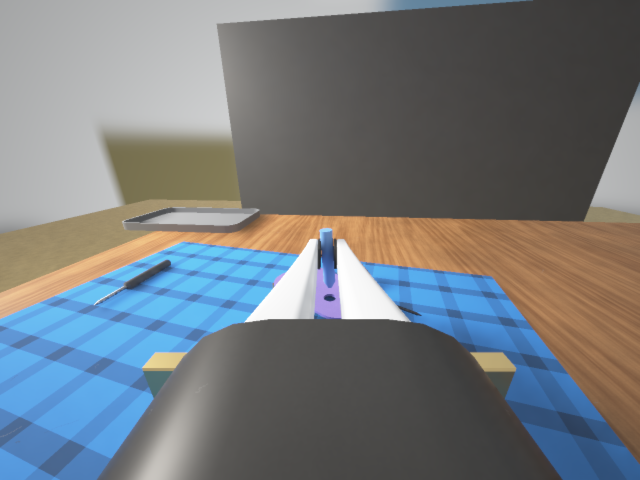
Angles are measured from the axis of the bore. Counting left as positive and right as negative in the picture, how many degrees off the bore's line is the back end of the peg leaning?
3.5°
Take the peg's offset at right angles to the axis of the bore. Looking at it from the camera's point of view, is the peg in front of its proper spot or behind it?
behind
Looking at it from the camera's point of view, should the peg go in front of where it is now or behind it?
front
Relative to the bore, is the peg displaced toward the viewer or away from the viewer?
Away from the viewer
